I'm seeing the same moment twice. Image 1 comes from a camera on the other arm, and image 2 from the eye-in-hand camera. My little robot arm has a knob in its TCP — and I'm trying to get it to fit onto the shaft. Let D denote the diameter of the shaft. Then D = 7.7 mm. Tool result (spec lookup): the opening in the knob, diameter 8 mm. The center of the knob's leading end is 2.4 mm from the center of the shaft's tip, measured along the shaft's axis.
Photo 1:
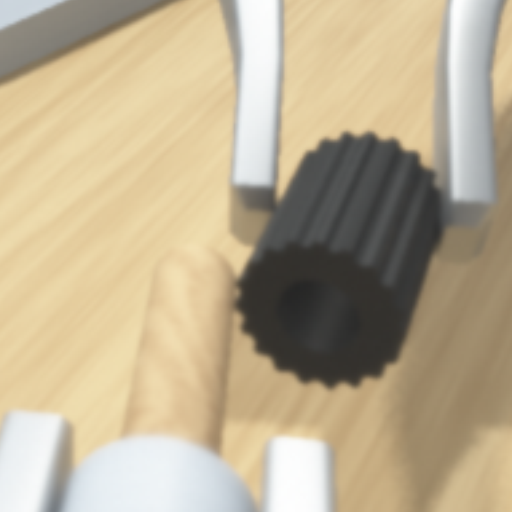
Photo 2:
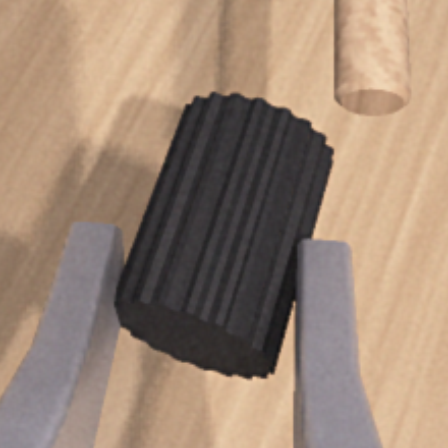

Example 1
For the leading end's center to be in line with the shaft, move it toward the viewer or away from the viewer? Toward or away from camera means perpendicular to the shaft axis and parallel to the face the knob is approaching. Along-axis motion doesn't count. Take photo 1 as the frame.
Toward
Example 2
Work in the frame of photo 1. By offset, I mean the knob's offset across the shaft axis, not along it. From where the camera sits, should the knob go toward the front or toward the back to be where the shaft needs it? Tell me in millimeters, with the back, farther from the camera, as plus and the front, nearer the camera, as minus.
-4.5 mm
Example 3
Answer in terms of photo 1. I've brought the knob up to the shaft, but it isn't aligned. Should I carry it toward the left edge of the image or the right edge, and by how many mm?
The left edge, 11.5 mm
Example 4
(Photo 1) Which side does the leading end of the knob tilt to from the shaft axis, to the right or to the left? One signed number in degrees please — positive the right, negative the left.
-14
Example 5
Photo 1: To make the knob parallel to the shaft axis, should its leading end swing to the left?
No
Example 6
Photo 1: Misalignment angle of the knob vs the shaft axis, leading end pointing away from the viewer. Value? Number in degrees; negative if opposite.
4
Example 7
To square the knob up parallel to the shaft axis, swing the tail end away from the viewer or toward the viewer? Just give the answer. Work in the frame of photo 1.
Away
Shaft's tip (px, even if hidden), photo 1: (195, 277)
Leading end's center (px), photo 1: (317, 316)
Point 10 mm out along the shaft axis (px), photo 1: (202, 224)
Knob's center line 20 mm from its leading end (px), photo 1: (362, 210)
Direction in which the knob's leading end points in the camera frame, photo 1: [-0.39, 0.38, -0.84]
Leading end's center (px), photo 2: (257, 135)
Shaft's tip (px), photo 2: (372, 102)
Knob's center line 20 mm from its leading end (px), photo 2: (198, 315)
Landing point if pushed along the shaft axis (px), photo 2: (258, 115)
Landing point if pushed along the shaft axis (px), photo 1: (317, 330)
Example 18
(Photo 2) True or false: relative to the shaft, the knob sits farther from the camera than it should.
True
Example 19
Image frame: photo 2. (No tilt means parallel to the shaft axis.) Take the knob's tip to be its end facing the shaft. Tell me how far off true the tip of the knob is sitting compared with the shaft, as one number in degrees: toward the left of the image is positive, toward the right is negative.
-14°
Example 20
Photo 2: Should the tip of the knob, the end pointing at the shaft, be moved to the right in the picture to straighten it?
No
